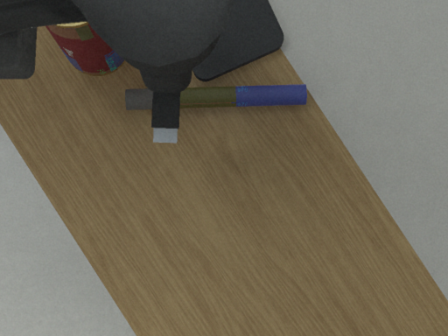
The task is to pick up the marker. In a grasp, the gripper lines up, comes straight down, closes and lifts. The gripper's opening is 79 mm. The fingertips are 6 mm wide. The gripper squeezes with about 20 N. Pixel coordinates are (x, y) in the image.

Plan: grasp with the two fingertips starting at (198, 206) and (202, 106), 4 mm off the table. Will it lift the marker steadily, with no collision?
No.
